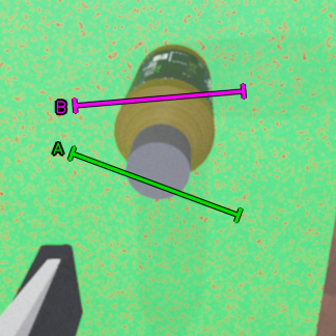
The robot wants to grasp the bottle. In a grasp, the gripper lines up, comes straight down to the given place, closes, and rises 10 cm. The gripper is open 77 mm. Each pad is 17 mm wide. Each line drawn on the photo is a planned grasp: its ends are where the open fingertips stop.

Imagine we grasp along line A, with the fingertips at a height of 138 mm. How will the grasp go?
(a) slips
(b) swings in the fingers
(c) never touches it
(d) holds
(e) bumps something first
c
